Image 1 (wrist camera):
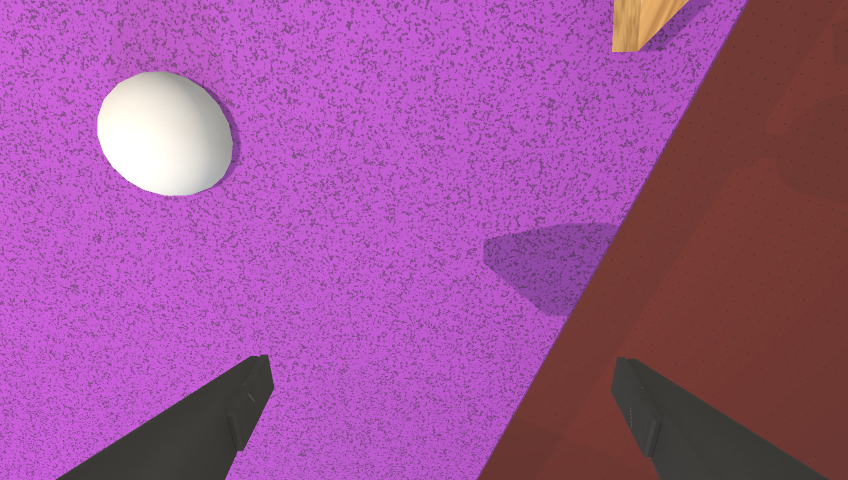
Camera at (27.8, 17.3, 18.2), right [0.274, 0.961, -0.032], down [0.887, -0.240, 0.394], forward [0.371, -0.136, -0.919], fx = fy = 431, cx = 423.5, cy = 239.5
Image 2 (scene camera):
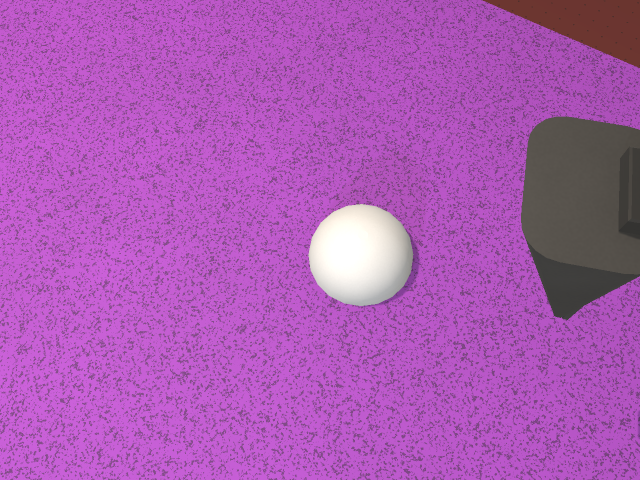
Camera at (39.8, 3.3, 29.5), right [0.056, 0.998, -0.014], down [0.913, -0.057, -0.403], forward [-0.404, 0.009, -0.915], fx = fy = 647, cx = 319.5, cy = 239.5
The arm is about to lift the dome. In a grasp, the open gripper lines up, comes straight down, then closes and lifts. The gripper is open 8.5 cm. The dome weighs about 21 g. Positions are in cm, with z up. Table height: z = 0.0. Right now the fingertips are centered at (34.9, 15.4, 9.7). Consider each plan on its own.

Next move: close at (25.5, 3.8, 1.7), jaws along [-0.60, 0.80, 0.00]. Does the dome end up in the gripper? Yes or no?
No

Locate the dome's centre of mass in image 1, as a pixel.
(159, 139)

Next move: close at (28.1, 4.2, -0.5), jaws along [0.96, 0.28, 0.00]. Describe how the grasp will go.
A finger hits the table on the way in.
